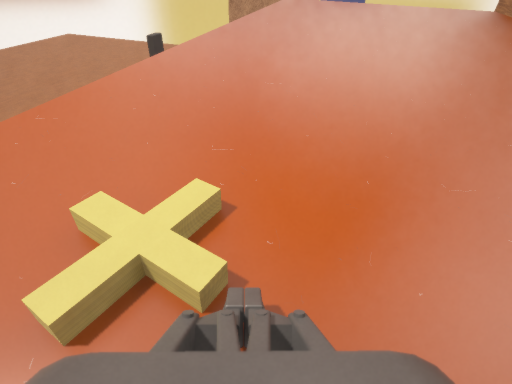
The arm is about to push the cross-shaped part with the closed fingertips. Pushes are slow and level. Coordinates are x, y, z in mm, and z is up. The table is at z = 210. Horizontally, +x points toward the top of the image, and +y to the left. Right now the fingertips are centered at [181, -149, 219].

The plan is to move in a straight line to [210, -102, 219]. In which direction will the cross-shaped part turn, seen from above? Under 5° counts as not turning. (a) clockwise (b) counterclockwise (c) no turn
c

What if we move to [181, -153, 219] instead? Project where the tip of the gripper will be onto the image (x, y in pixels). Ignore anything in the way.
[250, 305]

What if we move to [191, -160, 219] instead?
[263, 289]

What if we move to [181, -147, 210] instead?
[239, 315]
